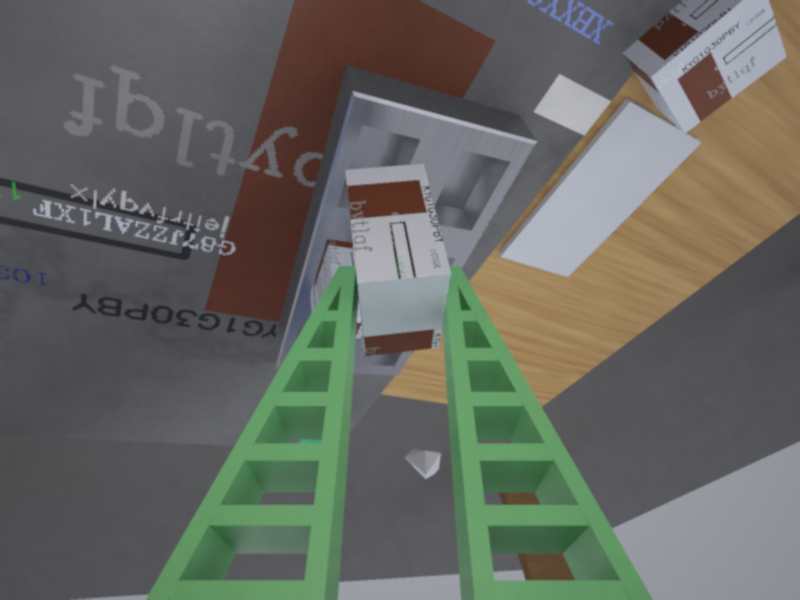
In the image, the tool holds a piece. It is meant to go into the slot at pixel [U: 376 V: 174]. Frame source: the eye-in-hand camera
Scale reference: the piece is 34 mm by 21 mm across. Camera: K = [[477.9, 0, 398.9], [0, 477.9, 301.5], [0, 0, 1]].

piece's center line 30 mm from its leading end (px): (399, 294)
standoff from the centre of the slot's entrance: 39 mm
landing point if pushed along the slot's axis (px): (368, 143)

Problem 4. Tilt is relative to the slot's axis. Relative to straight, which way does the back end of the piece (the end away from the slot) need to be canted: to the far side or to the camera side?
Camera side

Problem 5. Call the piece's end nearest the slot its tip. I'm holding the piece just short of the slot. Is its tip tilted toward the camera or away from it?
Toward the camera.
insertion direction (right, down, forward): [-0.17, -0.74, 0.65]

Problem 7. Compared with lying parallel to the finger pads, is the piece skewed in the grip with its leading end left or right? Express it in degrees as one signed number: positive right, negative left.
-8
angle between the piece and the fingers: 10°
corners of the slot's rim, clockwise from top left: (362, 125), (420, 139), (389, 216), (337, 206)

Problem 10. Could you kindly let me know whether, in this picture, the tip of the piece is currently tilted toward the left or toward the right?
The tip is tilted toward the right.

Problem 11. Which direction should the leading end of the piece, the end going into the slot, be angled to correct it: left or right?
left
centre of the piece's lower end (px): (385, 212)

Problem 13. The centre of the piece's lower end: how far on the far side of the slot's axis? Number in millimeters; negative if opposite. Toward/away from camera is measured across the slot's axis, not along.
-13

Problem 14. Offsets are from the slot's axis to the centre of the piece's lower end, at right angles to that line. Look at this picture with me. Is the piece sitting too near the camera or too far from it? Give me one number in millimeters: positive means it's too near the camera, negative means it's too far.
+13 mm

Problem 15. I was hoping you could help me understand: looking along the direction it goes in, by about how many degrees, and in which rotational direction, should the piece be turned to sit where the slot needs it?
20° clockwise

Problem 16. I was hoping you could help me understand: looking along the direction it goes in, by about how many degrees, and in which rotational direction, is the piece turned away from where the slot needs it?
20° counterclockwise
